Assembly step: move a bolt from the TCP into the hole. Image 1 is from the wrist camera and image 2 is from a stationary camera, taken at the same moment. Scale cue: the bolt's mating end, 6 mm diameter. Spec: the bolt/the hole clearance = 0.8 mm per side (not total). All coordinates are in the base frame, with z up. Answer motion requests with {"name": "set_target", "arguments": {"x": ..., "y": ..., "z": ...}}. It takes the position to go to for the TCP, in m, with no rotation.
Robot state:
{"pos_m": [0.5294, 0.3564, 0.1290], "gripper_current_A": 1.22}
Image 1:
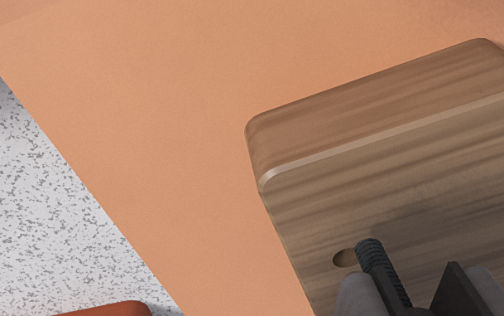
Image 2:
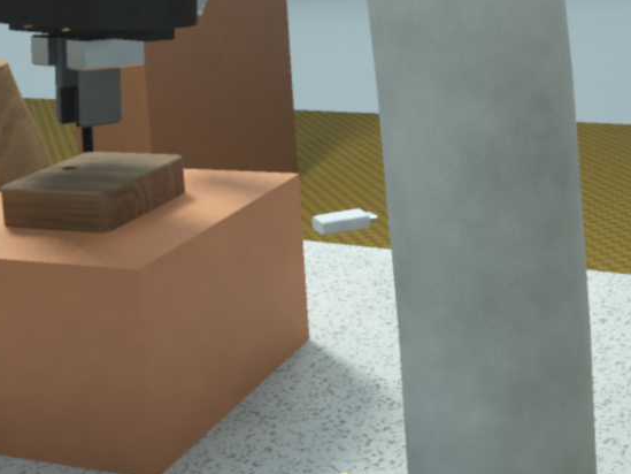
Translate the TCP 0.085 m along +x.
{"name": "set_target", "arguments": {"x": 0.6144, "y": 0.3564, "z": 0.1290}}

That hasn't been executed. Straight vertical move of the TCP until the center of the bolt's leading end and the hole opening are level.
{"name": "set_target", "arguments": {"x": 0.5294, "y": 0.3564, "z": 0.1233}}

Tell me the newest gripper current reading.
1.22 A
